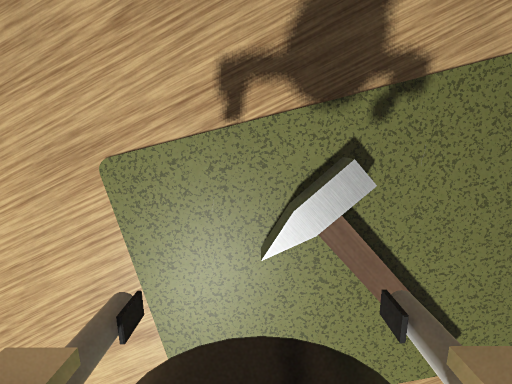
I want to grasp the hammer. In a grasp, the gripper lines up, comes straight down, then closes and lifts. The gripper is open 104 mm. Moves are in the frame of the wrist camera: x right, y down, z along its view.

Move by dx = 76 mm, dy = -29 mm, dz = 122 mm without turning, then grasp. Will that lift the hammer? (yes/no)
no

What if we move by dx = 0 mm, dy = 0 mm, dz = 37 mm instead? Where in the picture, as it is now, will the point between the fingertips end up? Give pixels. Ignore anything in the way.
(259, 275)

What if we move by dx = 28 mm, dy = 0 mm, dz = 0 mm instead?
(325, 301)

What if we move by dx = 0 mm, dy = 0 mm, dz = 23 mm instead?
(260, 283)

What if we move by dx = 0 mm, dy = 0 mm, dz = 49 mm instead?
(258, 268)
